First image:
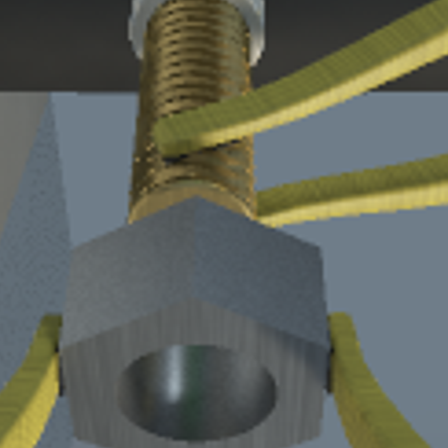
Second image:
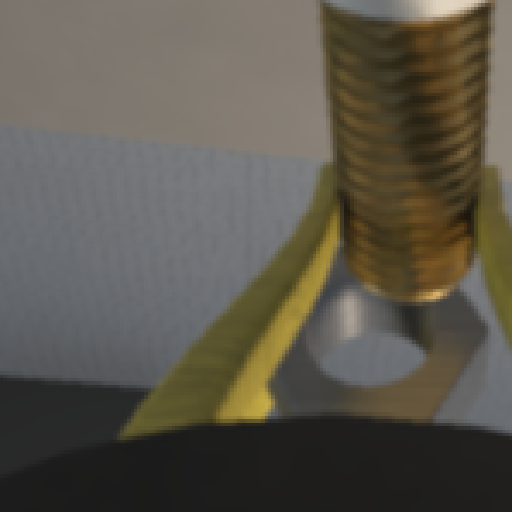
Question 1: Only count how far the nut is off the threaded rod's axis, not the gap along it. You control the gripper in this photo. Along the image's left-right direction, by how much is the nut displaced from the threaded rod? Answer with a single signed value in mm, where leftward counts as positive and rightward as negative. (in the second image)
+7.5 mm
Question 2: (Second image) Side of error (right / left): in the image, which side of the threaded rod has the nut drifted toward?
Left
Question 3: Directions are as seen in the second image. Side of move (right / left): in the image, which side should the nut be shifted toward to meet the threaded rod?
Right
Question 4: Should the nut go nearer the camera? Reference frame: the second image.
No
